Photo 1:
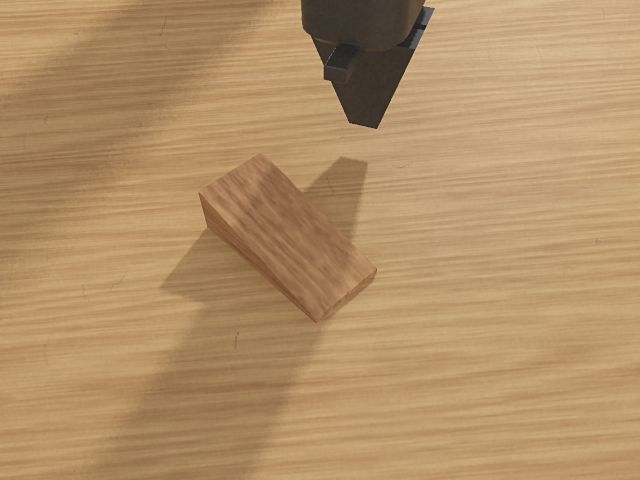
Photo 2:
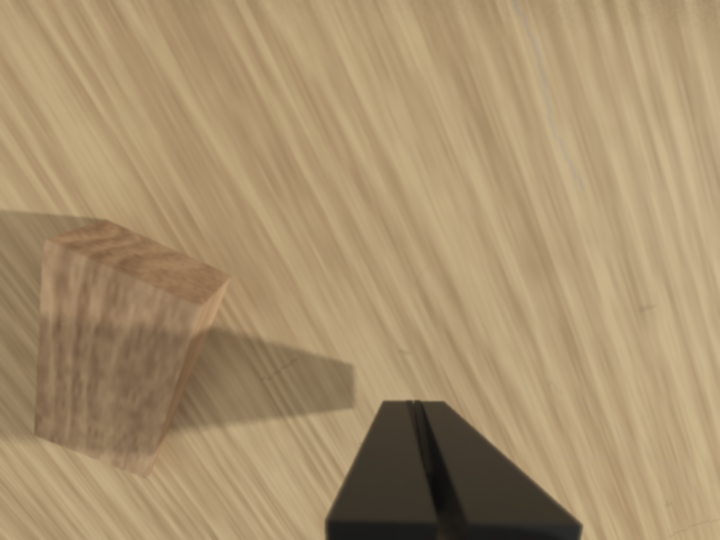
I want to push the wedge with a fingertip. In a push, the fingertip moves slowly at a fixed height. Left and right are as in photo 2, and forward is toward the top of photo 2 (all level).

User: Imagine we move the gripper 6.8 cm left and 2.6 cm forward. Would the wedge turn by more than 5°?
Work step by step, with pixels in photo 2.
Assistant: The push goes from [412, 422] to [112, 319].
In photo 2, it goes mostly left.
The center of mass is at [125, 343]. Projected to the push's height, it's at [111, 355].
The push's line passes above the center of mass.
Pushing left, above the center of mass, turns it counterclockwise.
Answer: Yes
